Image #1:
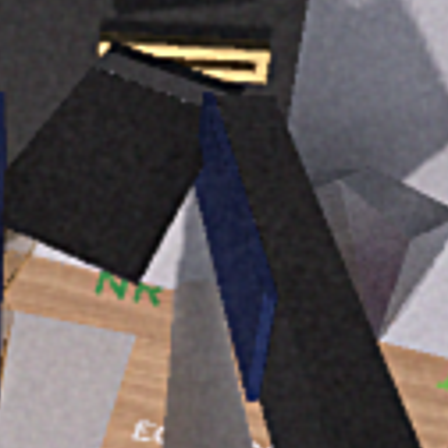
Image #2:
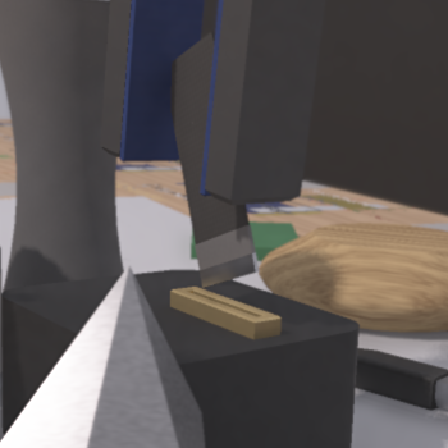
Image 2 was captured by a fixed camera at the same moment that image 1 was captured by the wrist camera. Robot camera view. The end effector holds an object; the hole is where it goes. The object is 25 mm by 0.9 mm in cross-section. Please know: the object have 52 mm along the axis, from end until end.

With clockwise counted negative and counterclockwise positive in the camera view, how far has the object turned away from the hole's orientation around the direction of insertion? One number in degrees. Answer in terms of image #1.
-7°
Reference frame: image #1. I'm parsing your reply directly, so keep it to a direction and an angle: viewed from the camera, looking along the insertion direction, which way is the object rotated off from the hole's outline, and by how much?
clockwise 7°
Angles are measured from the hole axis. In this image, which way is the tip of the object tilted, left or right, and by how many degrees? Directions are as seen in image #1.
Right, 20 degrees
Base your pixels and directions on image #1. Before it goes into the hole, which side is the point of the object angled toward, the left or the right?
It's angled toward the right.
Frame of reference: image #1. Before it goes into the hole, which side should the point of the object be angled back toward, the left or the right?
It should be angled back toward the left.
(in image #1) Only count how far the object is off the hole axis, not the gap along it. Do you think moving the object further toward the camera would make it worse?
Yes
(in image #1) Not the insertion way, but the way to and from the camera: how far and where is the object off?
2.5 mm too close to the camera
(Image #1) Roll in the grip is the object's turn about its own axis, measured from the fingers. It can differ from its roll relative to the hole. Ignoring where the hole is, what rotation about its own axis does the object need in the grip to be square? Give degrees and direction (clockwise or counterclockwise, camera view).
7° counterclockwise
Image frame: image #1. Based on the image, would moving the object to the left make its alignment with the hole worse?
Yes
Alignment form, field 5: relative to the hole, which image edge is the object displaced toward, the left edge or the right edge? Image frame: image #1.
Left edge
